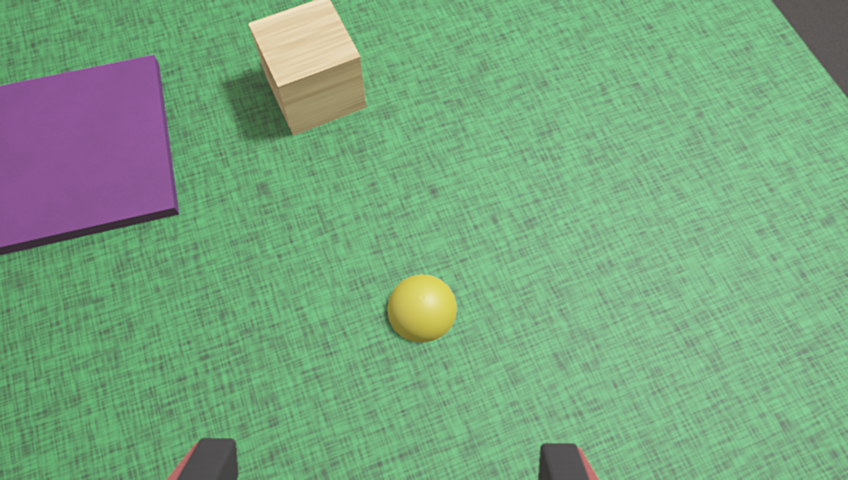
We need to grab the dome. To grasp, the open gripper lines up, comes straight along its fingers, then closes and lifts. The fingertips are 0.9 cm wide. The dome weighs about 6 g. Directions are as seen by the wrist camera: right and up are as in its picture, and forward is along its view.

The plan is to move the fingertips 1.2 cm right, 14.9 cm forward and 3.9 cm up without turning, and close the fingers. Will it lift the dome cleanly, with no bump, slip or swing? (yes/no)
no

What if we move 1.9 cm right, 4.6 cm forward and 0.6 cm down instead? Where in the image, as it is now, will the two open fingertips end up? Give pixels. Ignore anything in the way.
(332, 433) and (572, 436)

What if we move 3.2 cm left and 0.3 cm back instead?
(110, 461) and (415, 466)

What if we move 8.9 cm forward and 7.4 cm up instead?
(299, 196) and (500, 199)

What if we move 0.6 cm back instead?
(229, 466) and (541, 471)

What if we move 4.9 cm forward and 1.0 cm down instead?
(278, 442) and (513, 446)

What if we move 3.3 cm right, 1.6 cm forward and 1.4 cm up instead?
(368, 389) and (644, 393)

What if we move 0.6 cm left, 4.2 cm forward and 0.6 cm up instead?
(256, 397) and (498, 401)

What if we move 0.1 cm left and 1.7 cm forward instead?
(250, 438) and (524, 443)
